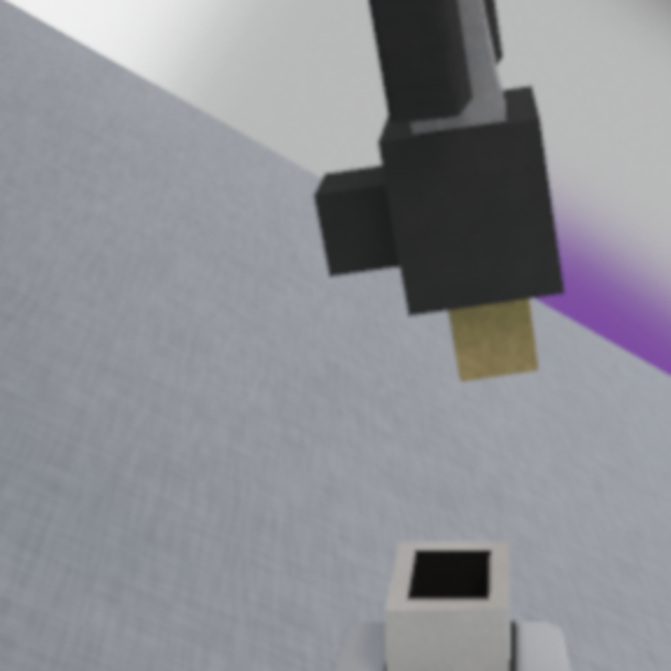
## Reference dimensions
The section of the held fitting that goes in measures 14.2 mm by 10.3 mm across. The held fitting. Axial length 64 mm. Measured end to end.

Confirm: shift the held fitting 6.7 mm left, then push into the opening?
Not yet. Swing the held fitting's rear end 8° right and 7° farther from the camera, pivoting on its tip. Then make that move, and push it straight in.
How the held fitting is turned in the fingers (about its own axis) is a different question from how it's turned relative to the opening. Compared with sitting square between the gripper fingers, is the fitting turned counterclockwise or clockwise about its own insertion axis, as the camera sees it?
Counterclockwise
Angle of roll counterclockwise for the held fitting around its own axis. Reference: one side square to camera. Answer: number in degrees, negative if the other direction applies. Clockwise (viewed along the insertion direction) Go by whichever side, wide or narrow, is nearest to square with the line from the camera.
-3
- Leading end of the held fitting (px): (498, 355)
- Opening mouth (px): (450, 573)
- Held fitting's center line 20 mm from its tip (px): (476, 213)
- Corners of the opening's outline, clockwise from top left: (415, 549), (491, 549), (489, 600), (406, 600)
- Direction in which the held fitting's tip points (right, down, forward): [0.14, 0.95, 0.26]
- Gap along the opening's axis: 30.8 mm
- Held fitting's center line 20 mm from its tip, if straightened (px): (498, 207)
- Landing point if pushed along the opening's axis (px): (499, 572)
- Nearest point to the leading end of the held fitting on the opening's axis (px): (448, 356)
